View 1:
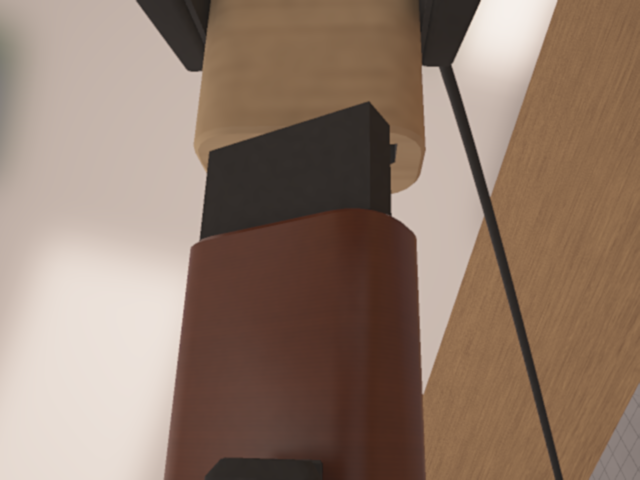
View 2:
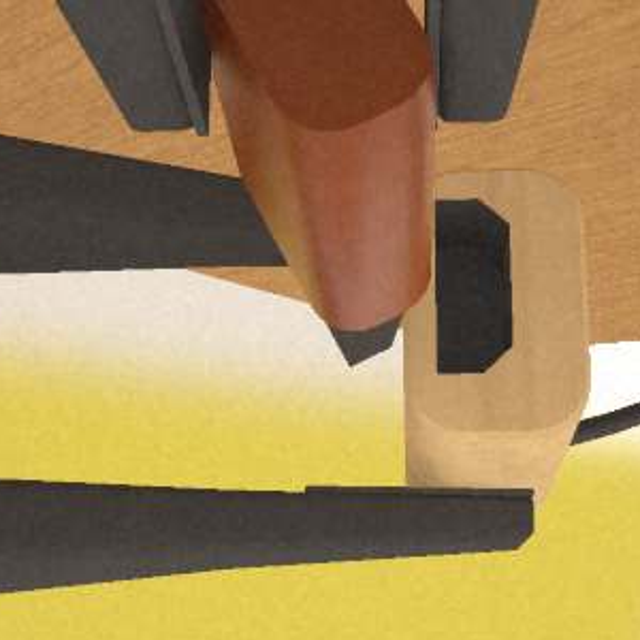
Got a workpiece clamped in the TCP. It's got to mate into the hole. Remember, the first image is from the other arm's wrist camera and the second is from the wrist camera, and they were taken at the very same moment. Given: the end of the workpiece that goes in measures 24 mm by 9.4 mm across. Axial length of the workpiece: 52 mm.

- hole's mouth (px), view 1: [320, 159]
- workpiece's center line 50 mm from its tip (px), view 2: [304, 5]
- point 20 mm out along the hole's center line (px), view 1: [317, 277]
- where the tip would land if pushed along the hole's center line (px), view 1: [304, 99]

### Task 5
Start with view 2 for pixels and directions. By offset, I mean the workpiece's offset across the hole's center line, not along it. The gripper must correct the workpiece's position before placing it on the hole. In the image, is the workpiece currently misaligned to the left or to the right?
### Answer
To the left
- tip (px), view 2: [340, 271]
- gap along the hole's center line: 6.9 mm
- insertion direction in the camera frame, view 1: [0.03, -0.93, 0.36]
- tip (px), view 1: [302, 143]
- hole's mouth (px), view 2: [473, 284]
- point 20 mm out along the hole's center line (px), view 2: [482, 208]

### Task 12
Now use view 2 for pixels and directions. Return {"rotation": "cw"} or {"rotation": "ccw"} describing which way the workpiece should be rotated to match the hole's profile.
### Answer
{"rotation": "cw"}

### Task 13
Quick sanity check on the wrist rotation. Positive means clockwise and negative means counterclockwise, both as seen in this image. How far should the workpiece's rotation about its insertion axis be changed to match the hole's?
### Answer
27°

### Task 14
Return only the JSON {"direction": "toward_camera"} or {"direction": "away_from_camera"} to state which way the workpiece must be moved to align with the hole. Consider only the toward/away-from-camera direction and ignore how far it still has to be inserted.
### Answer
{"direction": "away_from_camera"}

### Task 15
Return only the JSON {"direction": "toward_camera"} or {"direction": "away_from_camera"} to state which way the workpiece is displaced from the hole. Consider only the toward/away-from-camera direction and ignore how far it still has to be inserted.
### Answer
{"direction": "toward_camera"}
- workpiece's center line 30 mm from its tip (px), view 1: [292, 377]
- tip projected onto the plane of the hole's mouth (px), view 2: [343, 295]
